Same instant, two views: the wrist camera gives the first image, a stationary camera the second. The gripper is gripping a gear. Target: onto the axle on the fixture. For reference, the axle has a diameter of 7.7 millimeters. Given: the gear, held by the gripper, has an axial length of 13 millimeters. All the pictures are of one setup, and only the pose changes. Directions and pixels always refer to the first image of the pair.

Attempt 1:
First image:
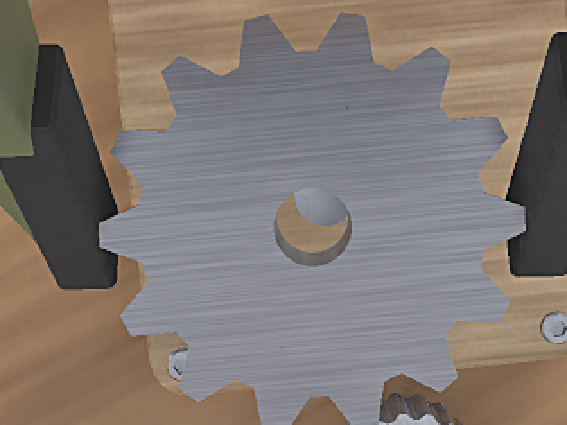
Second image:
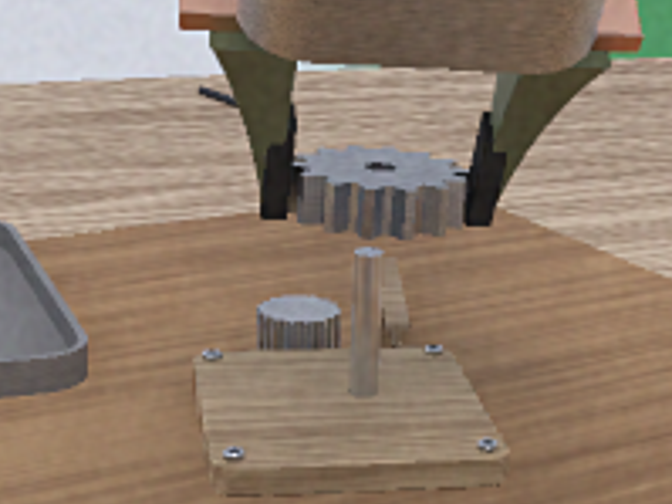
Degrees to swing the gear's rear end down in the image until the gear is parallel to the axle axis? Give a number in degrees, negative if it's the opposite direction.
0
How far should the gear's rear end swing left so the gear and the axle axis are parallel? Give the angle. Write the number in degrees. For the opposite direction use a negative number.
-1
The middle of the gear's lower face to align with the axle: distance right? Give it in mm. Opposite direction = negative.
2
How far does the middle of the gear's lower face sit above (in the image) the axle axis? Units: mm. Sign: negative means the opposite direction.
-2
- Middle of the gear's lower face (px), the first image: (312, 217)
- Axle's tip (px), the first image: (325, 196)
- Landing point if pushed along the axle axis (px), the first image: (310, 210)

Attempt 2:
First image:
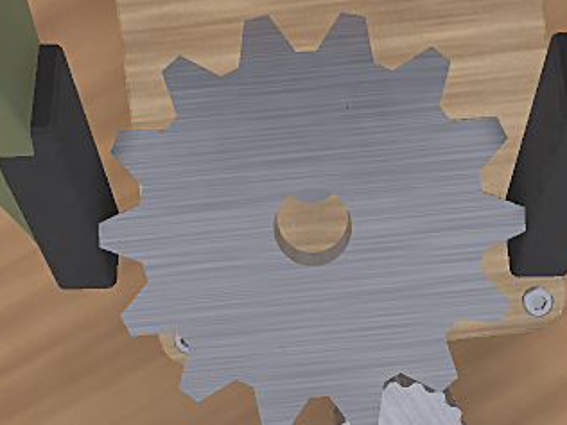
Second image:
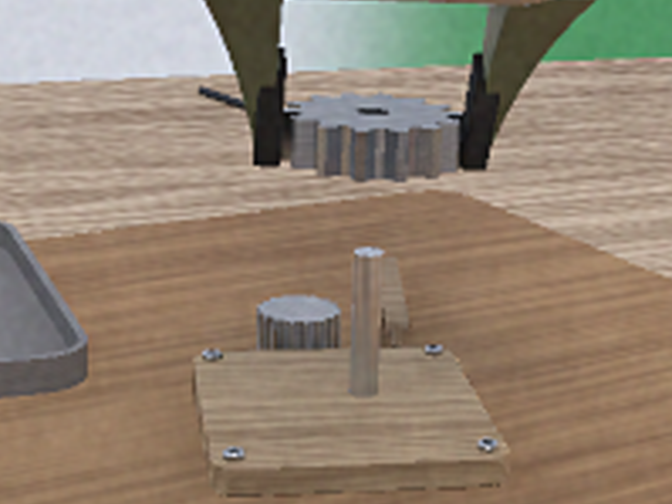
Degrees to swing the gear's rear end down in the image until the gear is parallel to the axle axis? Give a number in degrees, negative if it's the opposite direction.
0
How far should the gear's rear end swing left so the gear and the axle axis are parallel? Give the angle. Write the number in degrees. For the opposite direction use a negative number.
0
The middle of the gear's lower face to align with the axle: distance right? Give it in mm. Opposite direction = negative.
0
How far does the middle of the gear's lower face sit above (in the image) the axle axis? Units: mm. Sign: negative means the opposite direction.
-4
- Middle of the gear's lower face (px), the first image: (312, 217)
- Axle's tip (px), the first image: (311, 176)
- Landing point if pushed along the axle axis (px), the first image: (312, 202)

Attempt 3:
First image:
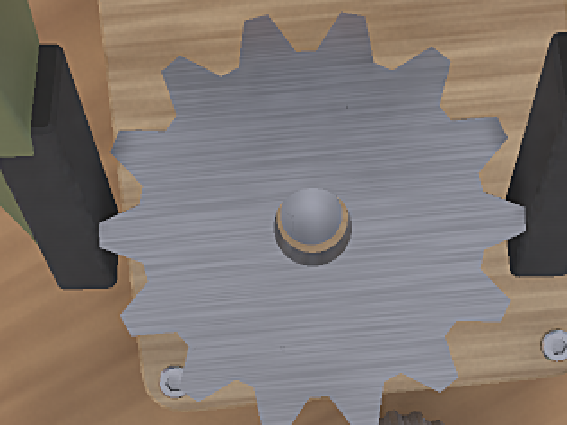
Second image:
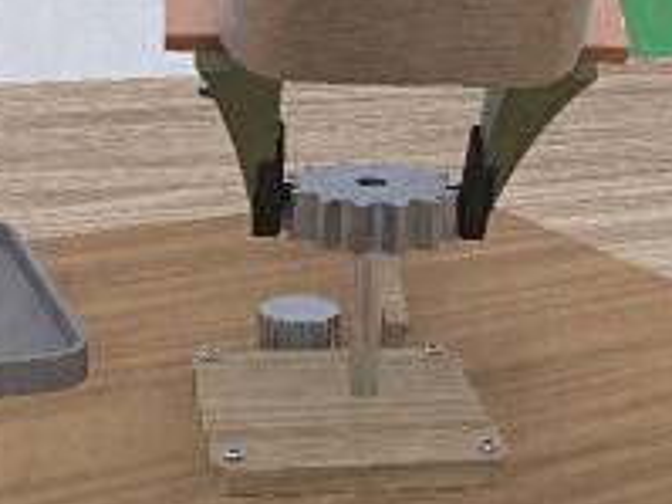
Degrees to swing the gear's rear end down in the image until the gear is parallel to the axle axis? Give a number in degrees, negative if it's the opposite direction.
0
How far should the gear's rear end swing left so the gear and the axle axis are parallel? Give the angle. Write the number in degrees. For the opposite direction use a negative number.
0
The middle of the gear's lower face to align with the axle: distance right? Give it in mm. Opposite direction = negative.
0
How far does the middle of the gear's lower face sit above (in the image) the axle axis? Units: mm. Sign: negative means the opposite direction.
0
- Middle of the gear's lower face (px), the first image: (312, 217)
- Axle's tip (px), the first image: (311, 214)
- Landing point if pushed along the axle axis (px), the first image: (312, 213)

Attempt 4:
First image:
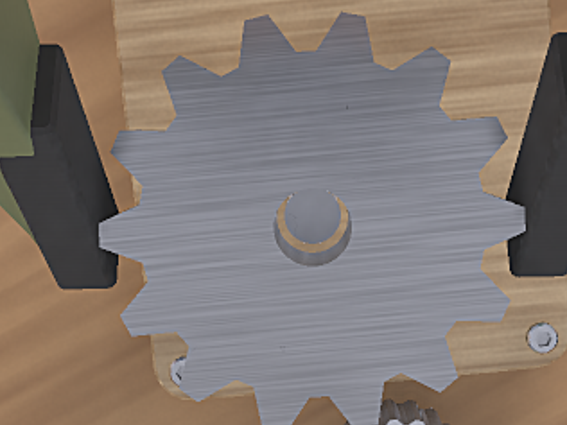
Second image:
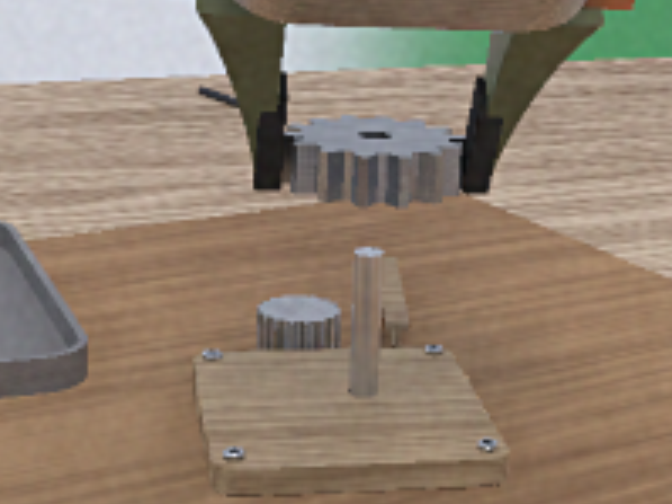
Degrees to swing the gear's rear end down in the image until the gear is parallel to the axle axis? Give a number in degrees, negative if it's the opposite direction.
0
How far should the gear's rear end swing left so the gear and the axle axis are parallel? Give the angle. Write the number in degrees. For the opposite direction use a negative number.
0
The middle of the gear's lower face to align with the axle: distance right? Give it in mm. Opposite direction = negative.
0
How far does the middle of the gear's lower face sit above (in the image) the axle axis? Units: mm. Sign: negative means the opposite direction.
1
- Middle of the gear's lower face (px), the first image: (312, 217)
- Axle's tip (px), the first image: (312, 215)
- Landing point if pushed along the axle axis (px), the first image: (312, 205)

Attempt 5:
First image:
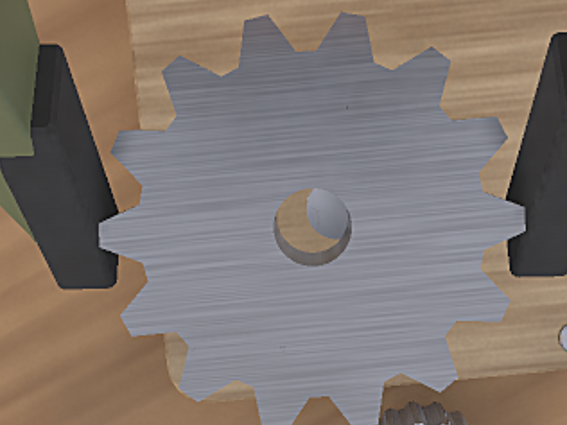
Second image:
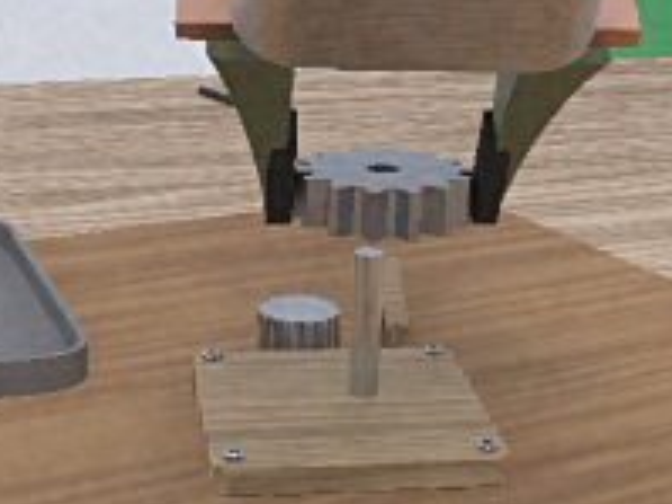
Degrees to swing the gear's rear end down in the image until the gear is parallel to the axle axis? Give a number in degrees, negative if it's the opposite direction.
0
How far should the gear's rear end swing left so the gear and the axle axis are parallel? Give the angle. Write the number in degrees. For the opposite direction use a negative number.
1
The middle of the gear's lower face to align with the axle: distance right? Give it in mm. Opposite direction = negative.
3
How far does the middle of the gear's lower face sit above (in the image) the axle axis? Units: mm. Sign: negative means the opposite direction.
0
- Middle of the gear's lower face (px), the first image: (312, 217)
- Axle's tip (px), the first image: (336, 209)
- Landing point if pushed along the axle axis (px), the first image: (313, 210)

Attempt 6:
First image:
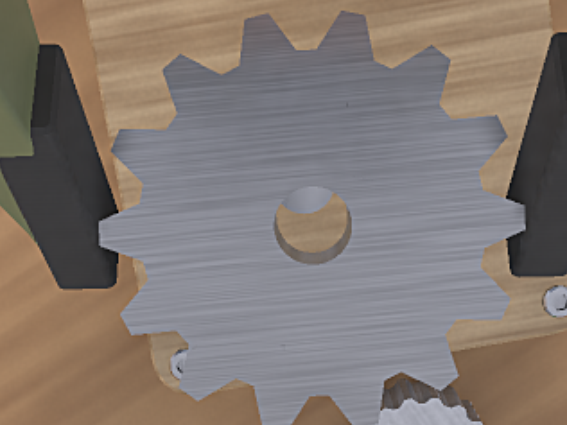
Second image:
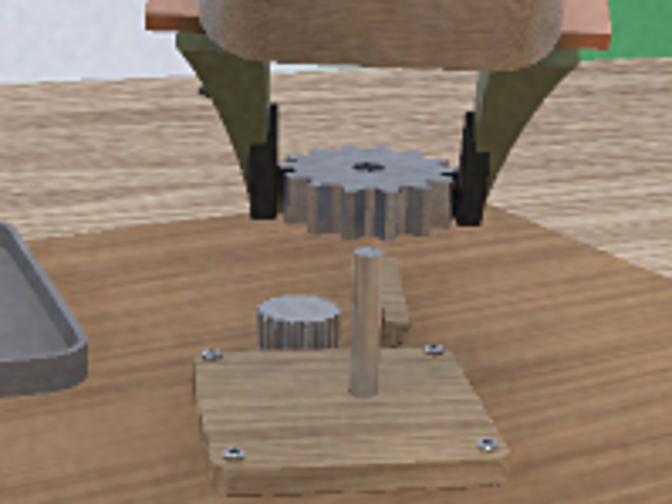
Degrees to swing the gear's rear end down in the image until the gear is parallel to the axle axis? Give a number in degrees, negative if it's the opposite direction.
1
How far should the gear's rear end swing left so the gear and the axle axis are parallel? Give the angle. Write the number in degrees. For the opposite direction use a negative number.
0
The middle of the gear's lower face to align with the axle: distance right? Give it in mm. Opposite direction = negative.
-1
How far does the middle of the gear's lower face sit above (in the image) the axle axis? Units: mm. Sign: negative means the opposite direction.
-4
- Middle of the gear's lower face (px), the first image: (312, 217)
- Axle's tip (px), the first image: (303, 183)
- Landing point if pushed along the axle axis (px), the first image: (312, 211)
